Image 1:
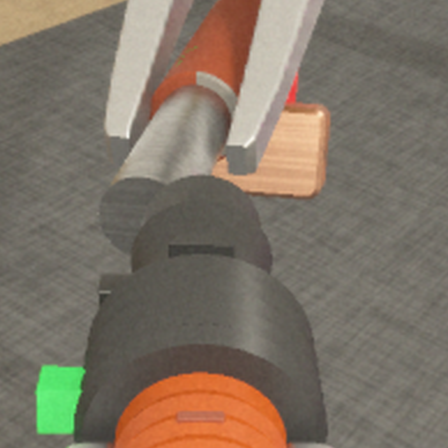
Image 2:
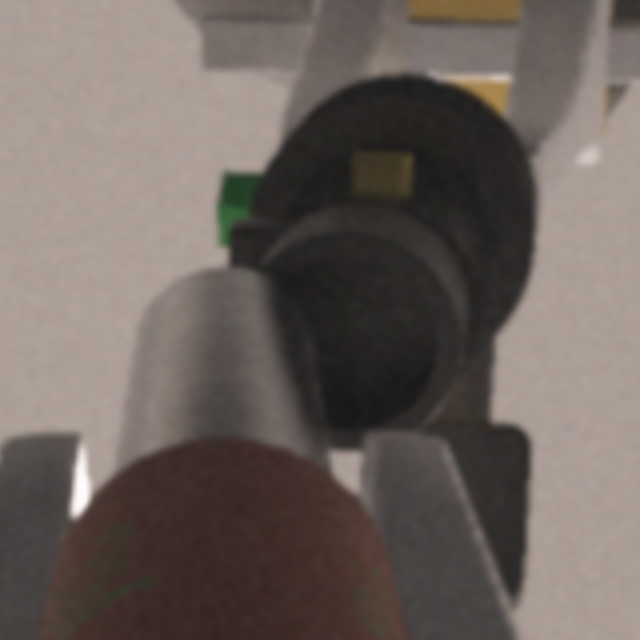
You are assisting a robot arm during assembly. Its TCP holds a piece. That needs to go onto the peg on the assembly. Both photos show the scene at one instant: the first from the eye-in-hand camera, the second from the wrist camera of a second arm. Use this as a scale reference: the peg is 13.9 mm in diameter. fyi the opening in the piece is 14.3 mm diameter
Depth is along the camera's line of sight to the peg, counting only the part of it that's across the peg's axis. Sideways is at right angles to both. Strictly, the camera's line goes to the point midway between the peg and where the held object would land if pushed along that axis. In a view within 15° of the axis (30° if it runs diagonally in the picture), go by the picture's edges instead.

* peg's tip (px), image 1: [142, 218]
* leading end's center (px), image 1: [201, 229]
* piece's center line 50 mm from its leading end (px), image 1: [200, 417]
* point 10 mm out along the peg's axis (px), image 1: [126, 246]
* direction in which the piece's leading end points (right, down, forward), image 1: [-0.02, -0.54, 0.84]
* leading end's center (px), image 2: [346, 344]
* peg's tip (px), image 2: [223, 353]
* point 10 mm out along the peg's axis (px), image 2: [223, 318]
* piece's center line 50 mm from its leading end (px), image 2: [401, 212]
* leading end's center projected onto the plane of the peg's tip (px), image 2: [347, 351]
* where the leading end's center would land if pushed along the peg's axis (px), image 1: [203, 225]
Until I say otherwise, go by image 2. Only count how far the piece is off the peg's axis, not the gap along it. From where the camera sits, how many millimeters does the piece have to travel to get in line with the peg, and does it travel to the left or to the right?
9.6 mm, to the left
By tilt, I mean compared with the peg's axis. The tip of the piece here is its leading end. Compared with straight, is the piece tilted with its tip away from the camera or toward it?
It's tilted with its tip toward the camera.
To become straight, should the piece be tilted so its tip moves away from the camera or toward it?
It should be tilted so its tip moves away from the camera.
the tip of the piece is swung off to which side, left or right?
left
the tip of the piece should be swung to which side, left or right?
right
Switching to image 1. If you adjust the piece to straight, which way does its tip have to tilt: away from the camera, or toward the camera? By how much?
Toward the camera, 5 degrees
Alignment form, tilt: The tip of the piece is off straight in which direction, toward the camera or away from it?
The tip is off straight by 5° away from the camera.
